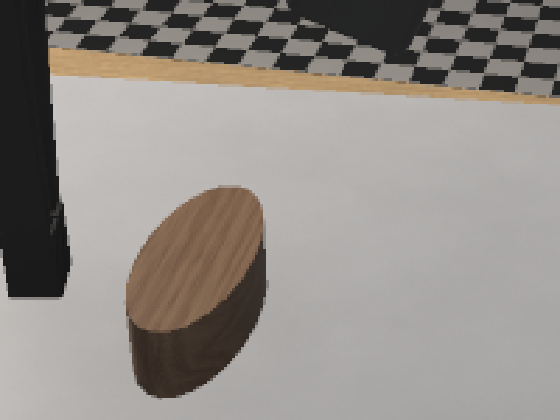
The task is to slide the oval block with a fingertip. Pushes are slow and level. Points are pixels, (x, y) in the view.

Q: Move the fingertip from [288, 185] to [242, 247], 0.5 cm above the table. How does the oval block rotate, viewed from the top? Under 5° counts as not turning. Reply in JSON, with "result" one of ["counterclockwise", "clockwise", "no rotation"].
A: {"result": "no rotation"}
